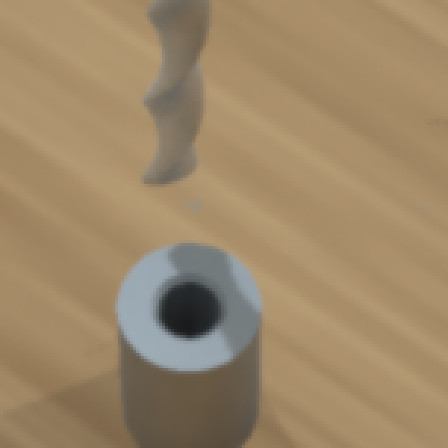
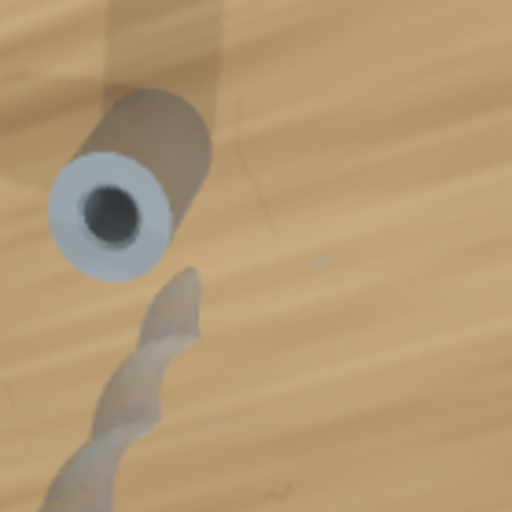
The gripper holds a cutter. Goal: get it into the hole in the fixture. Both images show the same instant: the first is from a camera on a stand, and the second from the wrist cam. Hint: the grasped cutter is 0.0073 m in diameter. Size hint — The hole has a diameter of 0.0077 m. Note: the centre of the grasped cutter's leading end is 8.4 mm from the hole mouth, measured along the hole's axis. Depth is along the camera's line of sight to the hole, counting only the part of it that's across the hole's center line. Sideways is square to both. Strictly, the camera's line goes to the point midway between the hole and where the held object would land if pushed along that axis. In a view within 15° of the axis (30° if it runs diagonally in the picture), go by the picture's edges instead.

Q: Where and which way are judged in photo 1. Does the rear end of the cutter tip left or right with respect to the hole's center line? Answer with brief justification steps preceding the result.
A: Leading end at (170, 170)
30 mm back along its center line: (177, 33)
If it were straight, that would be at (167, 32)
The difference has a component of 10.5 px right
At about 8.86 px/mm, that's 10.5 / 8.86 = 1.2 mm
Its rear end leans asin(1.2 / 30) = 2° that way, so its leading end points left
=> right

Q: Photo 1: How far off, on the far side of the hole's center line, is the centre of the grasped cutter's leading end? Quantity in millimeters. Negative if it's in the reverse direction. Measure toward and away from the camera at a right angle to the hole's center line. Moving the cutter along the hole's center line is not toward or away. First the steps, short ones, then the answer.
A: Photo 1: leading end at (170, 170), hole at (189, 306)
Photo 2: leading end at (189, 293), hole at (108, 217)
Let g be the gap along the axis, d the offset away from photo 1's camera, and s the offset to the right in photo 1
s ≈ -2.0 mm
In photo 1 it looks 16.2 mm out along the axis: 0.49 g + 0.87 d = 16.2
In photo 2 it looks 13.7 mm across the axis (right is positive): 1.0 d + 0.07 s = 13.7
Solving: g = 8.5 mm, d = 13.8 mm
=> +13.8

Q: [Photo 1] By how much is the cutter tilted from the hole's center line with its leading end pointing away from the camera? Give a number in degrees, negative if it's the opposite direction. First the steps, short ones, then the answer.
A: If it were straight, the cutter would be seen about 31° from end-on
It's seen about 31° from end-on
Its rear end leans 31 - 31 = 0°
=> 0

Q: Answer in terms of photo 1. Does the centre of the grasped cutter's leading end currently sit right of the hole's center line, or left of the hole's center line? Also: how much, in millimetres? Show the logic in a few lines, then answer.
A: Leading end at (170, 170), hole at (189, 306)
Gap along the axis ≈ 8.4 mm
Pushed straight in, it lands at (171, 206)
Its miss has a component of 16.6 px left
Scale that way ≈ 8.25 px/mm
Offset = 16.6 / 8.25 = 2.0 mm
=> left, 2.0 mm
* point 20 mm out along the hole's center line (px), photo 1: (188, 222)
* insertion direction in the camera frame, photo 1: [0.00, 0.46, 0.89]
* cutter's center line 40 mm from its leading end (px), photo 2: (92, 482)
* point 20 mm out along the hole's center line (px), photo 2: (64, 284)
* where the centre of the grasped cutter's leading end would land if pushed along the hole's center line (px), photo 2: (203, 264)
